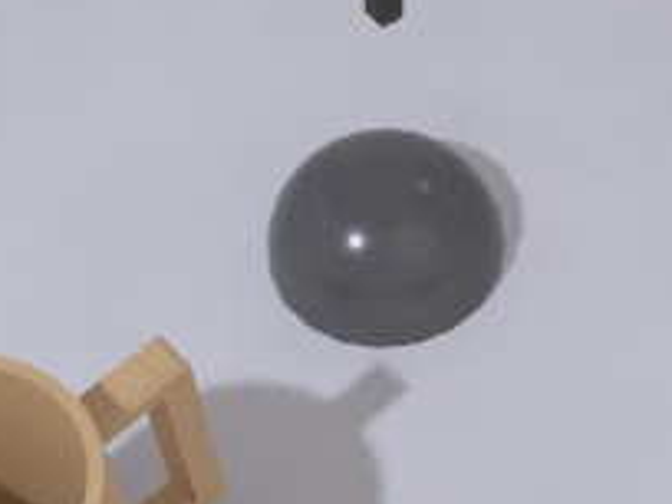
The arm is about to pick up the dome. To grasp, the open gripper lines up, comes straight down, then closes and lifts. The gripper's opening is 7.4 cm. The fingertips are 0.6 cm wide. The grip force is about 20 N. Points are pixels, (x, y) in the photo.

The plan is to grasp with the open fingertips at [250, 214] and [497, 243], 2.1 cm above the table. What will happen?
It slips out of the fingers as they lift.
